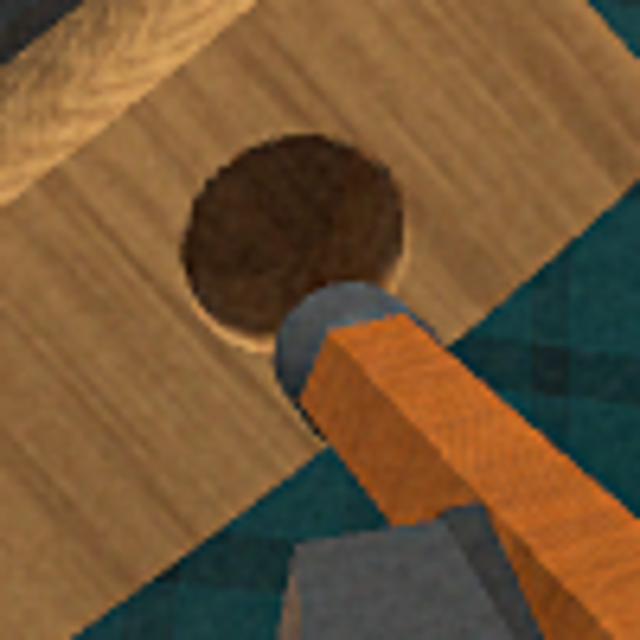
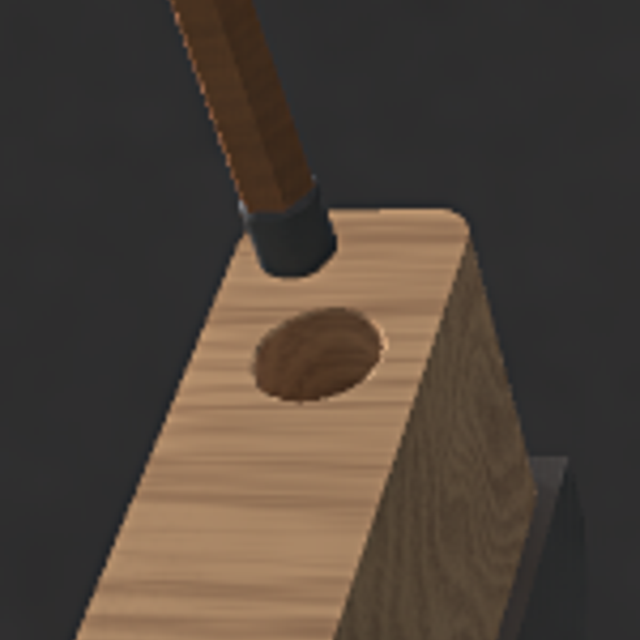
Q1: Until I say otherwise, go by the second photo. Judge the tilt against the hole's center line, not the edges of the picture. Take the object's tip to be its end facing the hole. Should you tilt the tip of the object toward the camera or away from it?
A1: away

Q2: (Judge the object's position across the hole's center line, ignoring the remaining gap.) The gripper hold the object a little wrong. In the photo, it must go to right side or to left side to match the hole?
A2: Left side

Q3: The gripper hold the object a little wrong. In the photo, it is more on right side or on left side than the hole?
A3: Right side

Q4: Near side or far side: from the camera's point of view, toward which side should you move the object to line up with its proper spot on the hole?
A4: Far side

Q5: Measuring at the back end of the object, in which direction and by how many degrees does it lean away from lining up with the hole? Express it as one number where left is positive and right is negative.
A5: +2°
